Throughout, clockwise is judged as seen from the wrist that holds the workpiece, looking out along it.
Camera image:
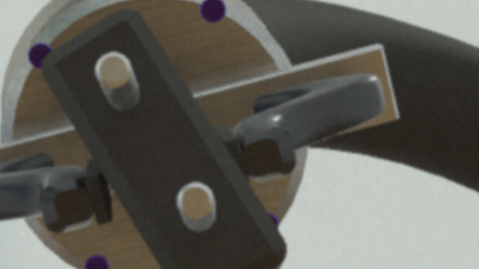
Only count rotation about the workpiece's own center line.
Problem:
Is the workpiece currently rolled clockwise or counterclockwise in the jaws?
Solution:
clockwise
